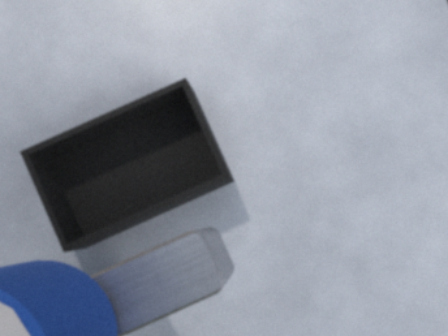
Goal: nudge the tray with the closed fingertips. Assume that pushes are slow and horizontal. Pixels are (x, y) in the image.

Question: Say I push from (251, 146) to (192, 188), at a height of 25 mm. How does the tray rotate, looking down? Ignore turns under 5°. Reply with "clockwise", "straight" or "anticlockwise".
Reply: clockwise
